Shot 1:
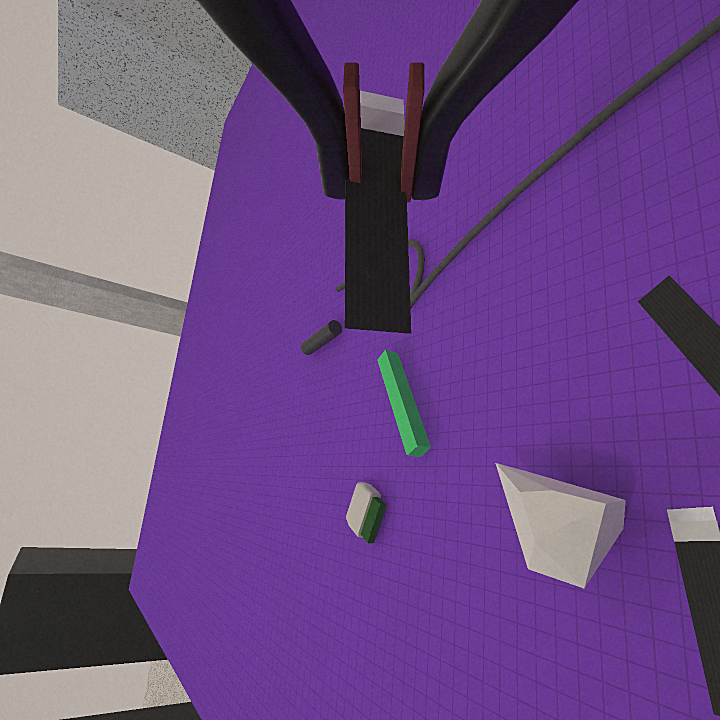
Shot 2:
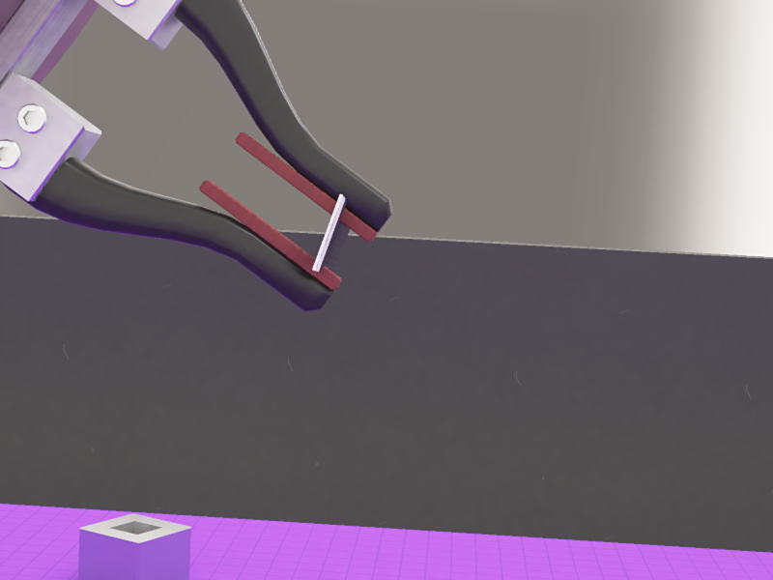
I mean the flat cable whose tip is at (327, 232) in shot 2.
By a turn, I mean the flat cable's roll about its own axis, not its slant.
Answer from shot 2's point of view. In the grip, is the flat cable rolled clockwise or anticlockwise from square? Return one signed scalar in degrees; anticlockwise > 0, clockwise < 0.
16.8

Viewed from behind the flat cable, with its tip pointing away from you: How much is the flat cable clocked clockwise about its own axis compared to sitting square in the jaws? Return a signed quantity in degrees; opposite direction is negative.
16.8
